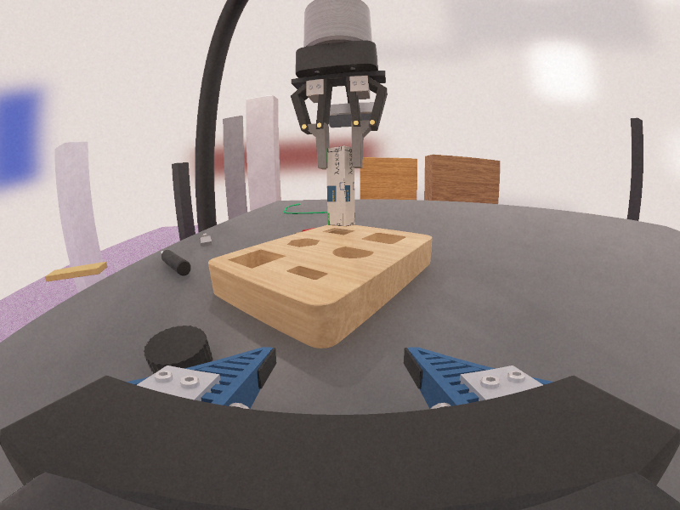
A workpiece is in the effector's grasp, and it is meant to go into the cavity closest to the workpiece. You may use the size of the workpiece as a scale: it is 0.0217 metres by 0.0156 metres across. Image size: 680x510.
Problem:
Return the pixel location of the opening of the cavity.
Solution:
[338, 231]
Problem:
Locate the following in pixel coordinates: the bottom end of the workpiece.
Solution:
[341, 224]
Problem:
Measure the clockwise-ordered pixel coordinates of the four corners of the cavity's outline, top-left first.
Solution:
[324, 231], [334, 228], [353, 230], [343, 234]
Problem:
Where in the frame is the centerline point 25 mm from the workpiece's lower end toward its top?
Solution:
[341, 199]
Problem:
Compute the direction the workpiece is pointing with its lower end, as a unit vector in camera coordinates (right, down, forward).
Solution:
[0.02, 0.97, 0.23]
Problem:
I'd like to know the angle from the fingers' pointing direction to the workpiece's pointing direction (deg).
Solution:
0.0
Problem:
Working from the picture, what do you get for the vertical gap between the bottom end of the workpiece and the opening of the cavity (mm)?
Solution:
5
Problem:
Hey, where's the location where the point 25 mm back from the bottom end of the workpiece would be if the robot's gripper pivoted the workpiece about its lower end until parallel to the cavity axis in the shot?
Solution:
[341, 199]
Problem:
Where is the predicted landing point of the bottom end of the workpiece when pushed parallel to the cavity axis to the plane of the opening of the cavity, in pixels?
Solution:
[341, 230]
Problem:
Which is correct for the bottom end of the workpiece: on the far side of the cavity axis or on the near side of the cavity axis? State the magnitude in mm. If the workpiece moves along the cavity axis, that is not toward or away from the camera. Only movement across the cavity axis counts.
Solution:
Unclear from this view: probably between 1 mm to the far side and 20 mm to the far side. I'd look again from closer, or from another side.
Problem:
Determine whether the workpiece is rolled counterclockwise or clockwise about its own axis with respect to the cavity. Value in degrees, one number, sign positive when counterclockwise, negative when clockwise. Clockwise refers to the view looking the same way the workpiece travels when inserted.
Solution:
-0.3
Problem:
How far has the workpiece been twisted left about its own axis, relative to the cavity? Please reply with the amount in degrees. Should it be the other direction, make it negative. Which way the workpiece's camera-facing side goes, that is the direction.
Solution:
0.3
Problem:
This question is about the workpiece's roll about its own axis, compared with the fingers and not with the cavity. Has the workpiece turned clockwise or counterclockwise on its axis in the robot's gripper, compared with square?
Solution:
Clockwise
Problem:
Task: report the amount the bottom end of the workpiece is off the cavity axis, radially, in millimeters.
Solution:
5
